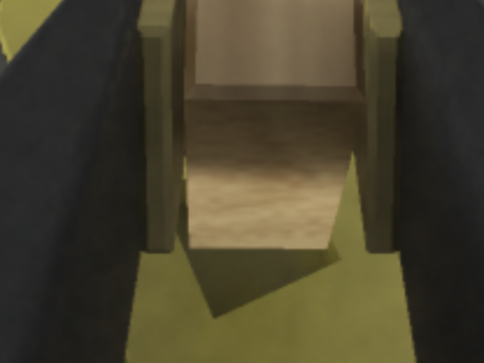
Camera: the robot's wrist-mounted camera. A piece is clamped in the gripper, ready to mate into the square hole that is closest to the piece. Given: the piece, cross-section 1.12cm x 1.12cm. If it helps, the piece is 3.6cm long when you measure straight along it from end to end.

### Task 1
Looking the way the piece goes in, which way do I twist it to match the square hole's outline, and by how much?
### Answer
Counterclockwise, 25°
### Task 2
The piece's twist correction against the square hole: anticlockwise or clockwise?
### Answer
The twist correction is anticlockwise.
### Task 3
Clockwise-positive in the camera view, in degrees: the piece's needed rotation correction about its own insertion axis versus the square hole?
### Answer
-25°
